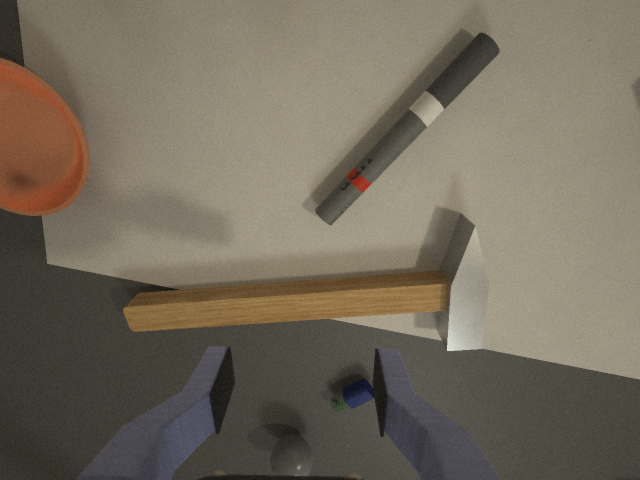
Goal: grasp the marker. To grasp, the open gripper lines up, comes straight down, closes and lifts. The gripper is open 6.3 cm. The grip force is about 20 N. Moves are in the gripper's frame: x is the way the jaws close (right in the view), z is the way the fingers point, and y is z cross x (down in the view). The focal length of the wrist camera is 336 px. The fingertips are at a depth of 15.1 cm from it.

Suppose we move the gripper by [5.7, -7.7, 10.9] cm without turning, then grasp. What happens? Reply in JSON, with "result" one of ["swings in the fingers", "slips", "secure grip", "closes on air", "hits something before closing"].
{"result": "secure grip"}
